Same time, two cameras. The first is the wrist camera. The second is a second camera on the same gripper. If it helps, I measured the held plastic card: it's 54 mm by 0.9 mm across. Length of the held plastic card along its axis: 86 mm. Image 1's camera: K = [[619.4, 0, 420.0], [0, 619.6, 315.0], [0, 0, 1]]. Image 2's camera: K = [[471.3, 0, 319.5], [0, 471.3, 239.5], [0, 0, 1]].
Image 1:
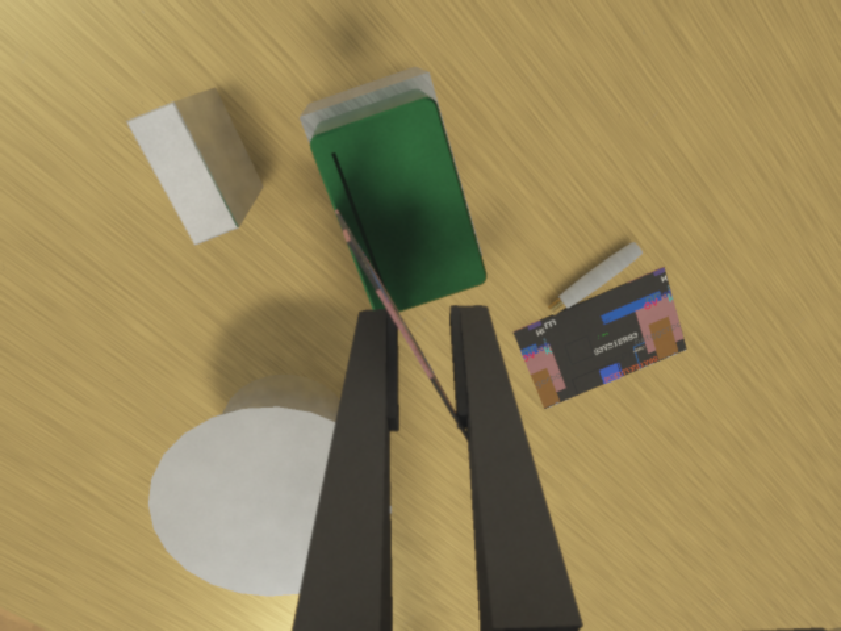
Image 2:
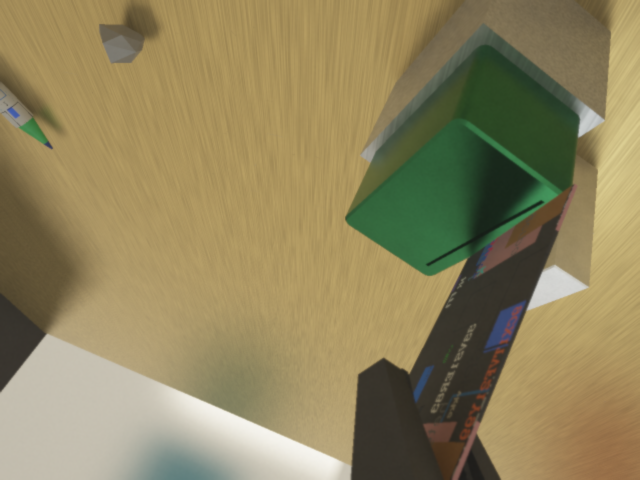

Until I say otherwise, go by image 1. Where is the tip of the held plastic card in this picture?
(377, 279)

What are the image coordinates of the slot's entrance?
(362, 231)

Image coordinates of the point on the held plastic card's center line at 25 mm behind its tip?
(385, 294)

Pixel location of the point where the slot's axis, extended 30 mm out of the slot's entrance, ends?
(364, 260)

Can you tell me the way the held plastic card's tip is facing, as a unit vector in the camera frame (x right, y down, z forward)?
[-0.16, -0.23, 0.96]

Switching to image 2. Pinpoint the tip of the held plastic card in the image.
(513, 227)

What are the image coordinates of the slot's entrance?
(476, 237)

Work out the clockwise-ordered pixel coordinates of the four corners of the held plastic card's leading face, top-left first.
(469, 256), (571, 185), (574, 187), (472, 258)

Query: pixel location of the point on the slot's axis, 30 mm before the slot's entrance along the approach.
(457, 313)

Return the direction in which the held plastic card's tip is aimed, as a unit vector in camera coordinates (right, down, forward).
[0.52, -0.74, 0.43]

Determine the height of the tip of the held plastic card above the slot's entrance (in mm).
4.0

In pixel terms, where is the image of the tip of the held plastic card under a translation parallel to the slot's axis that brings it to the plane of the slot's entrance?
(515, 217)

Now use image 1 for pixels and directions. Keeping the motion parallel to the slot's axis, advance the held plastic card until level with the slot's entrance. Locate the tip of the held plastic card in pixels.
(377, 275)

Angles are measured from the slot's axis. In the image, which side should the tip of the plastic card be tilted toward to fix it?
Right

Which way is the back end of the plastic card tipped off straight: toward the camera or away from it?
The back end is tipped toward the camera.

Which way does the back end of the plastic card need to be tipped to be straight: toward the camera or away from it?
The back end needs to be tipped away from the camera.

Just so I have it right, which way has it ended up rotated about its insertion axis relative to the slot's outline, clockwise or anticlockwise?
Anticlockwise

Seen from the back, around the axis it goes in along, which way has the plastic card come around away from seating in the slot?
Counterclockwise

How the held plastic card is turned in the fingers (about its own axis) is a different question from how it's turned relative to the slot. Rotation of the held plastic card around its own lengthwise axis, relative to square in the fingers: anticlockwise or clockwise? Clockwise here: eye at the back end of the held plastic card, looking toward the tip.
anticlockwise

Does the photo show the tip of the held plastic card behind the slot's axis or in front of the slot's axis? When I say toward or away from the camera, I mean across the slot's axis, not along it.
behind

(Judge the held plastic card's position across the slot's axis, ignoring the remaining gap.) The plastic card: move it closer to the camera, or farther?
Closer

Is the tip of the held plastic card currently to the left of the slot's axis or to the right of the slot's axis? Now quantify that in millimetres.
3.8 mm right

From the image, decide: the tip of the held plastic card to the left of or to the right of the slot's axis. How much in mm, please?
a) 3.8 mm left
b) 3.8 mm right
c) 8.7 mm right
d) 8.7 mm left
b

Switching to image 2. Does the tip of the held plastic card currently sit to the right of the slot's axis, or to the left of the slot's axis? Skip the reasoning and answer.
right

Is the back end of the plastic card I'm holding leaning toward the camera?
No.

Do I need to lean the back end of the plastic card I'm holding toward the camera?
Yes.
